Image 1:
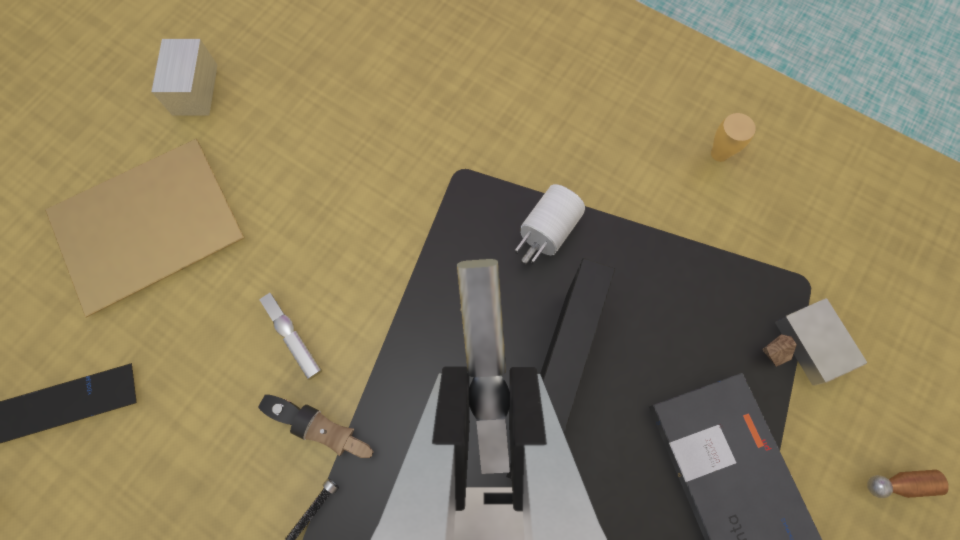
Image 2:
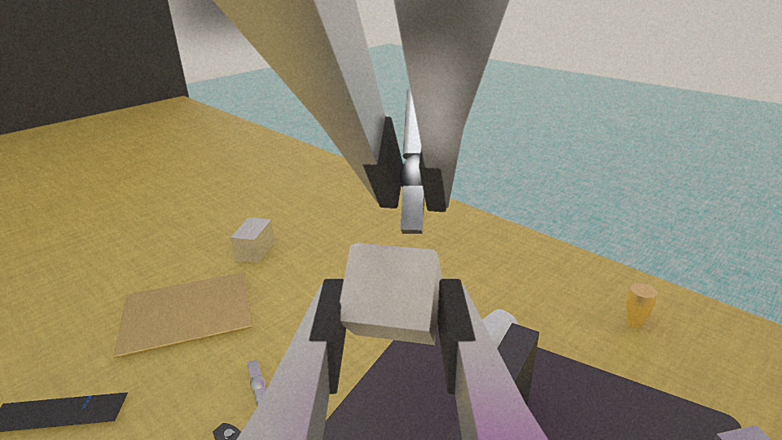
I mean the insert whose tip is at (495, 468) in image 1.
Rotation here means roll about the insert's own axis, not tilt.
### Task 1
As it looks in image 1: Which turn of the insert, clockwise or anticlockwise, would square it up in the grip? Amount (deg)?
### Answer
0 deg
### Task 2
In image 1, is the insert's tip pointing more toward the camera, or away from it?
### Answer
away
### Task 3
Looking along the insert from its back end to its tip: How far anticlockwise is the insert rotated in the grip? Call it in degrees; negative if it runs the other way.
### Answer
0
